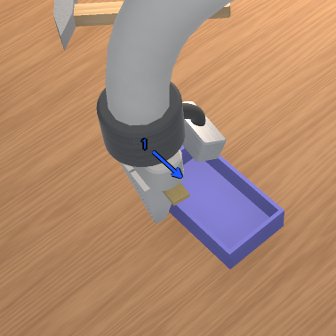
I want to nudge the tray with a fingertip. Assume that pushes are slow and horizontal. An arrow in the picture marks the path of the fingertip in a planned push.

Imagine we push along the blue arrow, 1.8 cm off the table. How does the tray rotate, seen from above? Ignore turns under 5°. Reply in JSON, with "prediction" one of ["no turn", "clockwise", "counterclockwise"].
{"prediction": "no turn"}
